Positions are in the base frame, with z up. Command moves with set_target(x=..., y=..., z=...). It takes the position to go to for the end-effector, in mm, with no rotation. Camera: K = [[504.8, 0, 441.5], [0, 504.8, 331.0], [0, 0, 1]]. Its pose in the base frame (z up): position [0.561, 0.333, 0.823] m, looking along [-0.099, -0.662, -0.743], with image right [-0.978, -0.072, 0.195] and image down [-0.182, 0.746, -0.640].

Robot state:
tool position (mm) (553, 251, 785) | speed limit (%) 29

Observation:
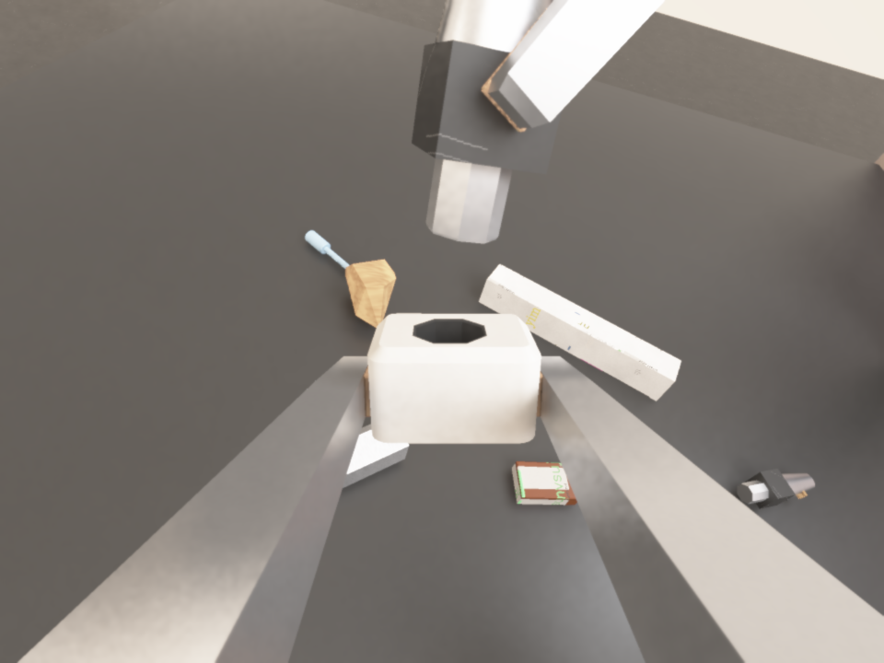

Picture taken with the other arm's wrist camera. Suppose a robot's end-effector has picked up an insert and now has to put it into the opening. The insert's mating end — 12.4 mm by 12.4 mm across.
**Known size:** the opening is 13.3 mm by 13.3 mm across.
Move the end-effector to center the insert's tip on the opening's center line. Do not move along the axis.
set_target(x=555, y=251, z=785)
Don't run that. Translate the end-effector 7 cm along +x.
set_target(x=623, y=251, z=785)
